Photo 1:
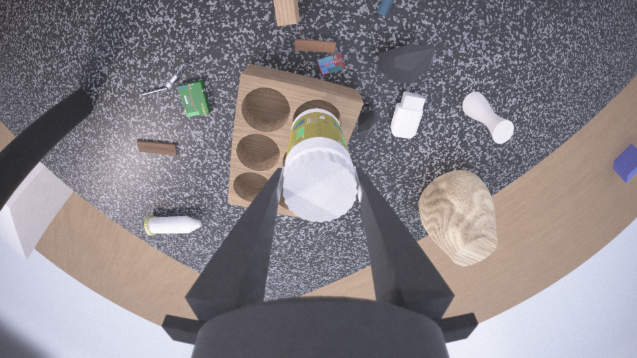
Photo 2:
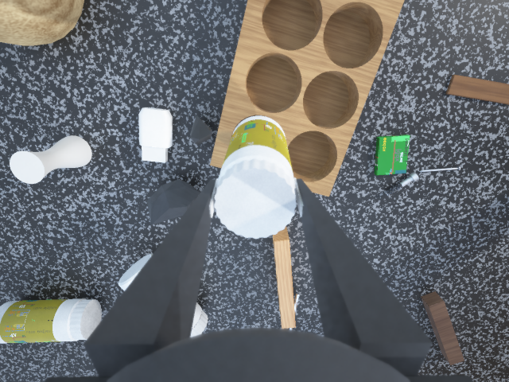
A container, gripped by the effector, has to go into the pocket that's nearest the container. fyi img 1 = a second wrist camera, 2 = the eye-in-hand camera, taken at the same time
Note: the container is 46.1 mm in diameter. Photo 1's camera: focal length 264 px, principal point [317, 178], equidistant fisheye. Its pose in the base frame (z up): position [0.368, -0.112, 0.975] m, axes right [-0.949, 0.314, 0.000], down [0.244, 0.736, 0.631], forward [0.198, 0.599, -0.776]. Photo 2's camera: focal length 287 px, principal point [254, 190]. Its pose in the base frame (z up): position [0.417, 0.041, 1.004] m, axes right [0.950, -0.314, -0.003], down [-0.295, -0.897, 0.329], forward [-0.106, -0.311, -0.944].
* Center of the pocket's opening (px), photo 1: [317, 122]
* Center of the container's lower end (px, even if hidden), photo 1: [316, 131]
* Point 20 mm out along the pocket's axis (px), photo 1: [317, 132]
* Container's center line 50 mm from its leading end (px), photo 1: [317, 154]
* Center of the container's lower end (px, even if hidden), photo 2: [258, 142]
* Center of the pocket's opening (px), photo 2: [257, 142]
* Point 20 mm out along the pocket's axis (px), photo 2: [257, 146]
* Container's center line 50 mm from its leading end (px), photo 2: [257, 165]
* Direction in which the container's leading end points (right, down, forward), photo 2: [0.03, -0.47, 0.88]
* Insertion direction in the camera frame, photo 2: [0.00, -0.33, 0.94]
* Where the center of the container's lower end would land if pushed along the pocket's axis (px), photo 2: [258, 139]
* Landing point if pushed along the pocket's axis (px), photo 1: [316, 124]
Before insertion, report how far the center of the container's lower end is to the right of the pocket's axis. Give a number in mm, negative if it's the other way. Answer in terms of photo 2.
0.9
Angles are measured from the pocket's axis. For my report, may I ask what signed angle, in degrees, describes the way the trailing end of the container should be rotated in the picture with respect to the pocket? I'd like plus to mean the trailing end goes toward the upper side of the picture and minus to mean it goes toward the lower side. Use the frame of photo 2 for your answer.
+9°
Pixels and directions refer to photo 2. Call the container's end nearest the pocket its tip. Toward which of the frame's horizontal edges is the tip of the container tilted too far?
Toward the top edge
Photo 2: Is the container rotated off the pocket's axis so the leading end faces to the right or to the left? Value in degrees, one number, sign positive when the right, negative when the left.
2
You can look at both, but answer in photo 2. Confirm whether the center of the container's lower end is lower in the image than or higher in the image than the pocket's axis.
Higher
